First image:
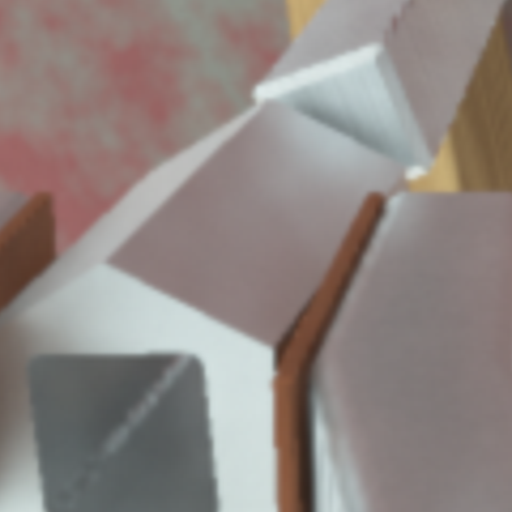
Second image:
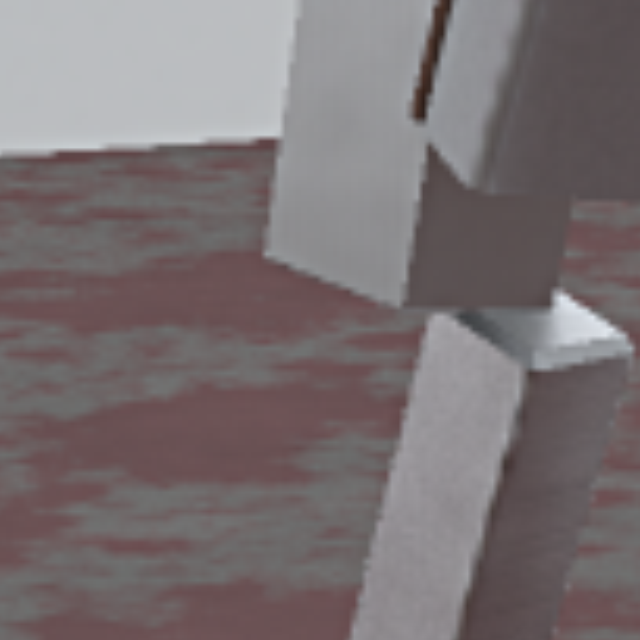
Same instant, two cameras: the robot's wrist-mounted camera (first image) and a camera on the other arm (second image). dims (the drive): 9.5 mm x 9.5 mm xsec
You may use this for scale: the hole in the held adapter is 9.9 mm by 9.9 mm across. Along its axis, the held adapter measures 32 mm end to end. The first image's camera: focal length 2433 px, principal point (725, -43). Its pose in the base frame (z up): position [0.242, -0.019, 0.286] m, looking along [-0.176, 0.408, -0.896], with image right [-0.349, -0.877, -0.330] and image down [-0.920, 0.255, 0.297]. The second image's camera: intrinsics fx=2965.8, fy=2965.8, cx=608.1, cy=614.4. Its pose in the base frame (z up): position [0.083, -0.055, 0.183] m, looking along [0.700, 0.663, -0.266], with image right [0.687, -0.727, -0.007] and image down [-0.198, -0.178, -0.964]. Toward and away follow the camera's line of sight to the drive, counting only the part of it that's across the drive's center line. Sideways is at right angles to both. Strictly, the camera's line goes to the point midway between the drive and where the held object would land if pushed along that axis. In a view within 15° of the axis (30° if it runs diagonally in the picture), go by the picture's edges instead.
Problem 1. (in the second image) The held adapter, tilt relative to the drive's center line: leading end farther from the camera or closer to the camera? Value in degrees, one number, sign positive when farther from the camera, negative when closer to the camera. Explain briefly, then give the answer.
Leading end at (416, 259)
10 mm back along its center line: (441, 102)
If it were straight, that would be at (452, 109)
The difference has a component of 4.2 px farther from the camera
At about 5.9 px/mm, that's 4.2 / 5.9 = 0.7 mm
Its rear end leans asin(0.7 / 10) = 4° that way, so its leading end points closer to the camera
=> -4
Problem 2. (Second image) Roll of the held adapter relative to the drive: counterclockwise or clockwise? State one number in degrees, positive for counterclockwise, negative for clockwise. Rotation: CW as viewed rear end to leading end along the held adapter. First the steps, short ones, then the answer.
Across its leading end, its midline runs from (273, 260) to (551, 259)
Matched to the drive, that would run from (298, 278) to (525, 242)
So it's rolled about 17° clockwise
=> -17
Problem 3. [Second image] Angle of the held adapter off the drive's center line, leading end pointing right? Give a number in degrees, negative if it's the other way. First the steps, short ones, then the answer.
Leading end at (416, 259)
10 mm back along its center line: (441, 102)
If it were straight, that would be at (452, 109)
The difference has a component of 13.3 px left
At about 16.86 px/mm, that's 13.3 / 16.86 = 0.8 mm
Its rear end leans asin(0.8 / 10) = 5° that way, so its leading end points right
=> 5
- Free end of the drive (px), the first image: (341, 132)
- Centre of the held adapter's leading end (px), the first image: (285, 241)
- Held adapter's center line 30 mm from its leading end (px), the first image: (135, 425)
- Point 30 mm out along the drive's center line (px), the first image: (256, 274)
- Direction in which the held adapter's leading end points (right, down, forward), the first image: [0.10, -0.22, 0.97]
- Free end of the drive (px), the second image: (537, 313)
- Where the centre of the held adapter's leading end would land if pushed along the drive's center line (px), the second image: (411, 280)
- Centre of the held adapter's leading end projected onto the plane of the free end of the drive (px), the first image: (289, 234)
